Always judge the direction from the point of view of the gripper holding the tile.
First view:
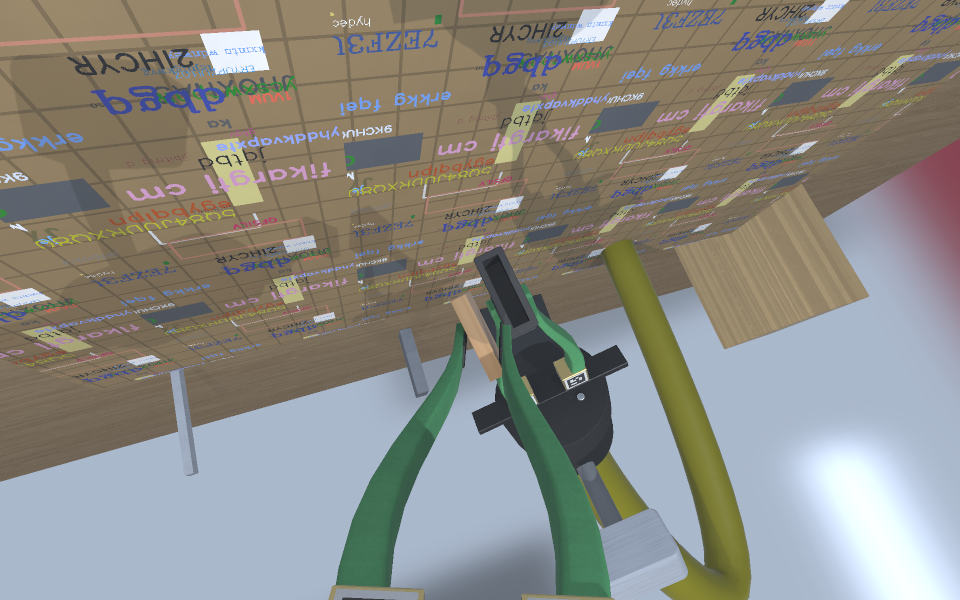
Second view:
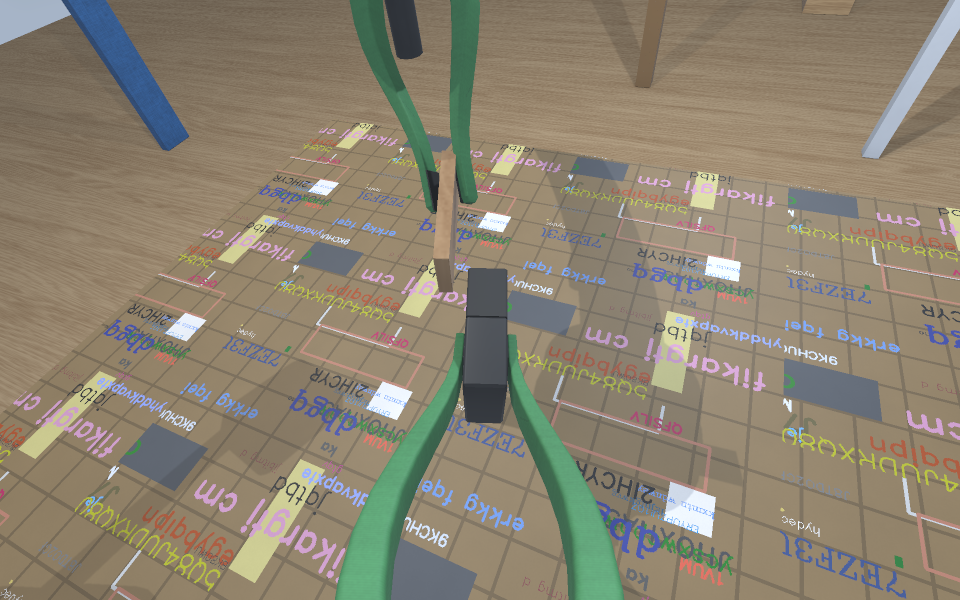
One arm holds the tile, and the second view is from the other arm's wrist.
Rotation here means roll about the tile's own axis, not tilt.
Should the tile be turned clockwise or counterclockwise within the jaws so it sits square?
Clockwise
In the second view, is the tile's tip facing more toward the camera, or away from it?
Toward
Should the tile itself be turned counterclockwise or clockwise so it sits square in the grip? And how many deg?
Clockwise, 28.7 degrees
